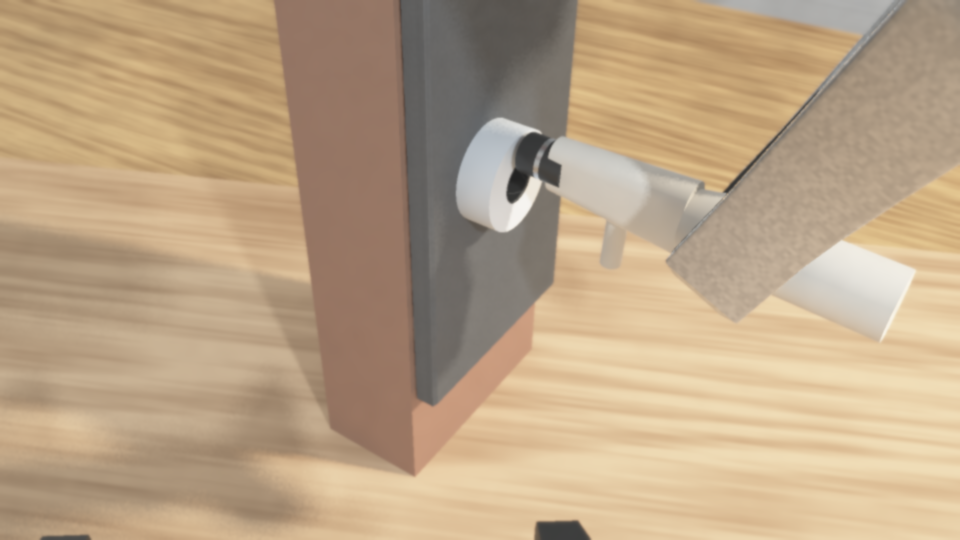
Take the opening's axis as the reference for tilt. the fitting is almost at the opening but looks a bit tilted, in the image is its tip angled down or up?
its tip is angled up.
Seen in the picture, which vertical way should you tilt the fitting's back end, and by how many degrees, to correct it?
Up, 3°
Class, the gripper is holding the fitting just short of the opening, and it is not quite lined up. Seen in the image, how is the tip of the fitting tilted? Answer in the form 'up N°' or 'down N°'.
up 3°
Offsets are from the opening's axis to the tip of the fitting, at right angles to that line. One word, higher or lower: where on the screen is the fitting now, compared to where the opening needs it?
higher
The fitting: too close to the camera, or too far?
Too close
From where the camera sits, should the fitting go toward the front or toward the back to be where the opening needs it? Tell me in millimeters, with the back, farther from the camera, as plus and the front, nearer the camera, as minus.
+4.5 mm
